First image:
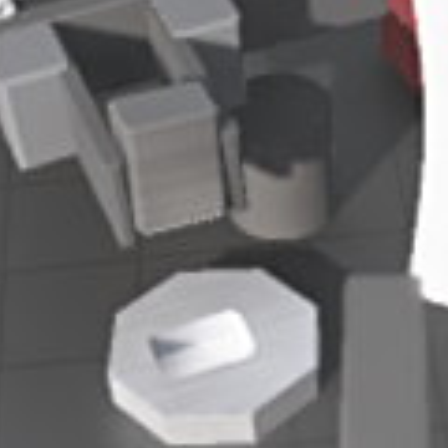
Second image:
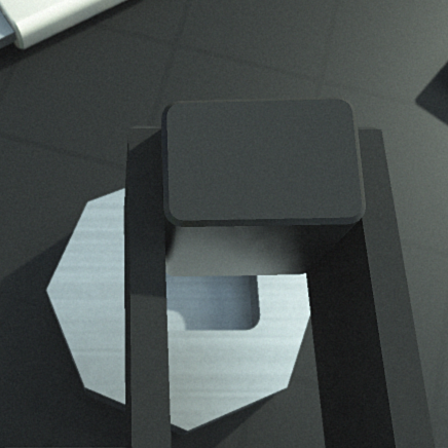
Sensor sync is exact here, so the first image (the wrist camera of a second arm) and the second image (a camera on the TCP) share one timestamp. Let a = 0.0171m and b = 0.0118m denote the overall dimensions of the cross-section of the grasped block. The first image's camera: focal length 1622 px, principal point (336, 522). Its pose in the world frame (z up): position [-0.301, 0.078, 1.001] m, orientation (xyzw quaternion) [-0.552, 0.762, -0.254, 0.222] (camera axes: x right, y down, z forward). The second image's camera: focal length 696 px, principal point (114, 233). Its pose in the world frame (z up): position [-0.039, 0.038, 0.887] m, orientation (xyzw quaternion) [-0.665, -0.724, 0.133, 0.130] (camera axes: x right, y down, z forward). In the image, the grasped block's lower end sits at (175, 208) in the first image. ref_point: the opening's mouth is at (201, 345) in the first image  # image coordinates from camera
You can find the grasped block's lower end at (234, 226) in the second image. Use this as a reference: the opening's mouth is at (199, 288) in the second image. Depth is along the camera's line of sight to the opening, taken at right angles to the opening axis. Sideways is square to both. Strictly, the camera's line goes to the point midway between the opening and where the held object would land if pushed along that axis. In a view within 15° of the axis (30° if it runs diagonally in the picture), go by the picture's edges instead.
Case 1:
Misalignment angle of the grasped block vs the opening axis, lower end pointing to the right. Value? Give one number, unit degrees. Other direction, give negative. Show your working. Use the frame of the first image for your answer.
Lower end at (175, 208)
20 mm back along its center line: (163, 109)
If it were straight, that would be at (159, 117)
The difference has a component of 4.9 px to the right
At about 5.83 px/mm, that's 4.9 / 5.83 = 0.8 mm
Its rear end leans asin(0.8 / 20) = 2° that way, so its lower end points to the left
Answer: -2
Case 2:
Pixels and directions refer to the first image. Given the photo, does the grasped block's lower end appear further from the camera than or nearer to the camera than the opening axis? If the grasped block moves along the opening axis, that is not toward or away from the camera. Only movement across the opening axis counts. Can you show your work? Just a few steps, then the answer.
The first image: lower end at (175, 208), opening at (201, 345)
The second image: lower end at (234, 226), opening at (199, 288)
Let g be the gap along the axis, d the offset away from the first image's camera, and s the offset to the right in the first image
s ≈ -0.4 mm
In the first image it looks 24.9 mm out along the axis: 0.72 g + 0.69 d = 24.9
In the second image it looks 8.2 mm out along the axis: 0.32 g - 0.93 d - 0.21 s = 8.2
Solving: g = 32.3 mm, d = 2.4 mm
Answer: further
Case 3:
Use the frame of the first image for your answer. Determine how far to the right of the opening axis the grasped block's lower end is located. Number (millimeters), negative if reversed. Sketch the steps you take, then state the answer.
Lower end at (175, 208), opening at (201, 345)
Gap along the axis ≈ 32.2 mm
Pushed straight in, it lands at (197, 337)
Its miss has a component of 2.2 px to the left
Scale that way ≈ 5.12 px/mm
Offset = 2.2 / 5.12 = 0.4 mm
Answer: -0.4
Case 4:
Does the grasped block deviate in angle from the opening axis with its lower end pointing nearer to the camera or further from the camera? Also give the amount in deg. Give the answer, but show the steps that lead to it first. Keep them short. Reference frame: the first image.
If it were straight, the grasped block would be seen about 51° from end-on
It's seen about 57° from end-on
Its rear end leans 57 - 51 = 6° further from the camera, so its lower end points nearer to the camera
Answer: 6° nearer
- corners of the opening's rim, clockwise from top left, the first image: (144, 337), (235, 309), (258, 352), (166, 382)
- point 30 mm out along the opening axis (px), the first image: (180, 226)
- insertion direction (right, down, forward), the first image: [0.06, 0.63, 0.77]
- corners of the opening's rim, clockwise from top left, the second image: (139, 248), (255, 248), (261, 330), (140, 330)
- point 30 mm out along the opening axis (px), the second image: (230, 214)
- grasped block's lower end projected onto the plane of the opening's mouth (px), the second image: (199, 302)
